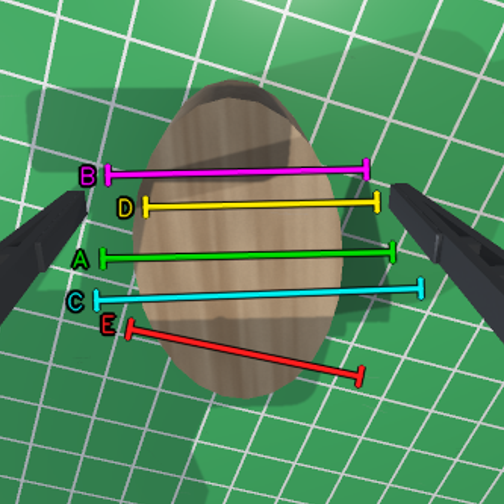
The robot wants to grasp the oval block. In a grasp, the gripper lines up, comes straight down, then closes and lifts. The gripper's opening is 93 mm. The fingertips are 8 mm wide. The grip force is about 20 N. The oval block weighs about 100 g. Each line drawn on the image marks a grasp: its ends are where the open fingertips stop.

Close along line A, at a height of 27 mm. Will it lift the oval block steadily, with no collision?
Yes
